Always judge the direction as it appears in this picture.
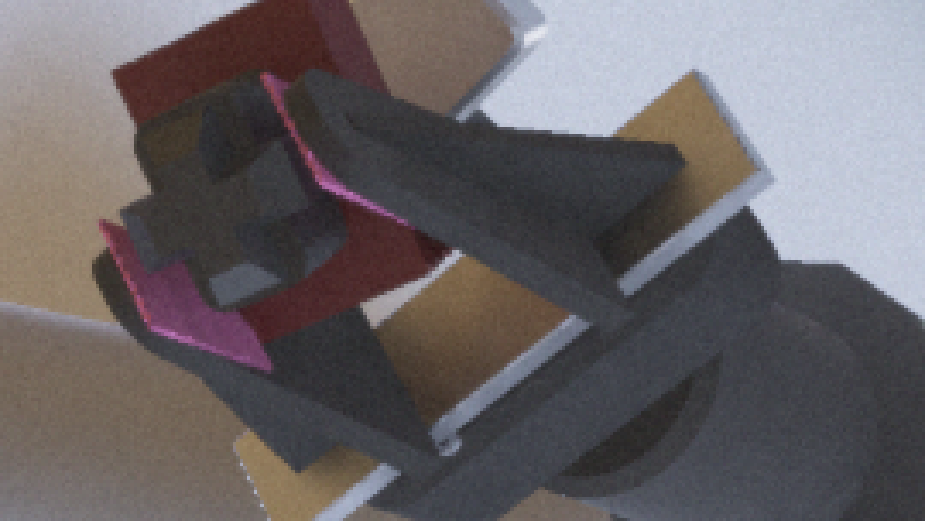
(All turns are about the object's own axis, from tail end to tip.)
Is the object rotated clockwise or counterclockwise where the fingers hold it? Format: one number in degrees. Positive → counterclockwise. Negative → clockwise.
-16
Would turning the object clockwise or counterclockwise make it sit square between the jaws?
counterclockwise
